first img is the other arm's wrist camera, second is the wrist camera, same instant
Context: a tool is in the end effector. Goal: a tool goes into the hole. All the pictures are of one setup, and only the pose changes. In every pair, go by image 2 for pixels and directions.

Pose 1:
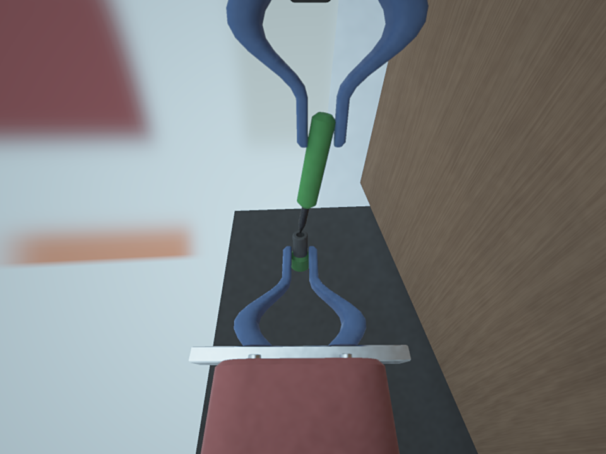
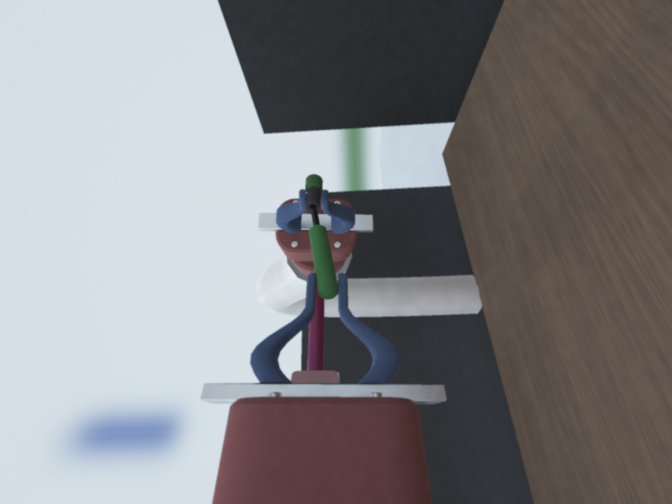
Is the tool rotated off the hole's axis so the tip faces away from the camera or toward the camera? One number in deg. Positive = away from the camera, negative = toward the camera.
1
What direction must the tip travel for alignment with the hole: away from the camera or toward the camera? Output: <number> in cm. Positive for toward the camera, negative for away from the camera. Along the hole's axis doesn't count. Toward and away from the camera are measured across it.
-0.13
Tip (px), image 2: (313, 205)

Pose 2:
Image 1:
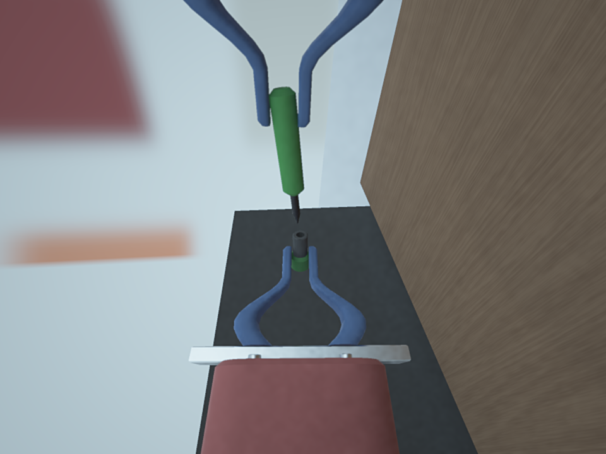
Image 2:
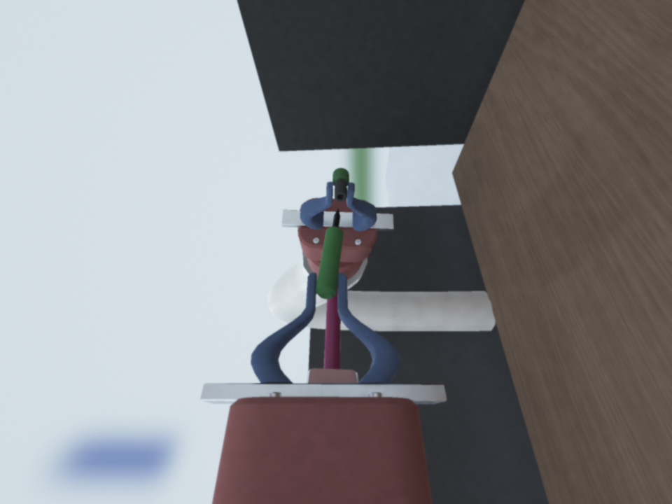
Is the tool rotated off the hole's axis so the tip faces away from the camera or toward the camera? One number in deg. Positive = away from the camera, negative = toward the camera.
0
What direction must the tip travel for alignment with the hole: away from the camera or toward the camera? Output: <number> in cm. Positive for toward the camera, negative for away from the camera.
0.19
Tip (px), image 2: (338, 209)
